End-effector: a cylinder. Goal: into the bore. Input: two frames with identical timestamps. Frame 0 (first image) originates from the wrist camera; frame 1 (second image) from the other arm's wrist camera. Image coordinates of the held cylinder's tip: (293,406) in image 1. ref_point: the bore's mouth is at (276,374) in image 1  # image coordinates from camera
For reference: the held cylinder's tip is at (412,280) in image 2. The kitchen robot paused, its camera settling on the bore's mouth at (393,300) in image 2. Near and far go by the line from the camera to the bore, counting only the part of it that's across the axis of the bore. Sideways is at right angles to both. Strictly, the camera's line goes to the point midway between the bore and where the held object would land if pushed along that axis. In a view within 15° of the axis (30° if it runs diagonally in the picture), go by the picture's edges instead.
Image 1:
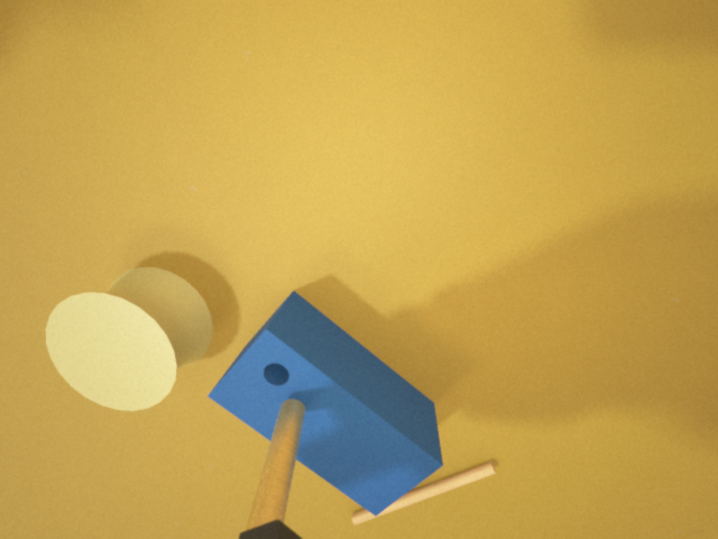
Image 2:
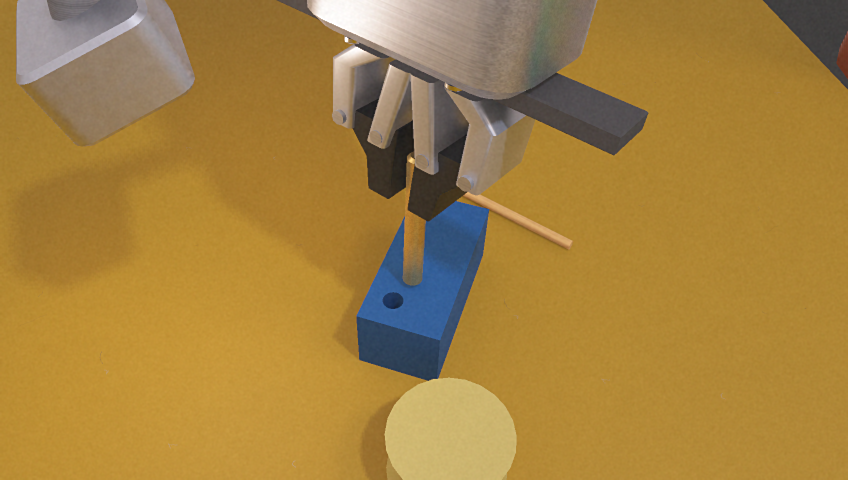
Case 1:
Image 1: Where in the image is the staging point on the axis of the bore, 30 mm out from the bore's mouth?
(231,459)
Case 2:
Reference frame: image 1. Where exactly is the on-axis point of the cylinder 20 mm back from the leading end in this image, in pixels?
(279,467)
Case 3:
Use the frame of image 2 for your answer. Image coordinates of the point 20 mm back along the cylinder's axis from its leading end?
(414,239)
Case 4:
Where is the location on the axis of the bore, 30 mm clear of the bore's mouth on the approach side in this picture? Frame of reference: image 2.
(392,244)
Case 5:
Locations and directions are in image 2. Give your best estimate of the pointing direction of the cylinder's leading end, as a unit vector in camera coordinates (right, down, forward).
[-0.04, 0.75, 0.66]
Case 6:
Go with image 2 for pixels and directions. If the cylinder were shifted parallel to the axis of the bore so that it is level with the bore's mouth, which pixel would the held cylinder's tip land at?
(412,283)
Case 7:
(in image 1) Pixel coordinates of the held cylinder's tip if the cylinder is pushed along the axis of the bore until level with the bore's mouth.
(294,402)
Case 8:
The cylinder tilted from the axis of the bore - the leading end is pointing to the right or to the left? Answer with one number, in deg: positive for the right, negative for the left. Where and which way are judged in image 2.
-1.0
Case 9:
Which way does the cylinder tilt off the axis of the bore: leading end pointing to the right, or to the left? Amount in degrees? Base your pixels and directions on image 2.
1.0° left
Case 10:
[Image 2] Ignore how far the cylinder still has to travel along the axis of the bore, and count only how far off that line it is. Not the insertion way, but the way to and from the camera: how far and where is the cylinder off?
8 mm too far from the camera
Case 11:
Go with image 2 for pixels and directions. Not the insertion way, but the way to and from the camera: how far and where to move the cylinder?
8 mm closer to the camera
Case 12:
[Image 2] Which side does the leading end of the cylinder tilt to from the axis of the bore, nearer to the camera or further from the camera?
Nearer
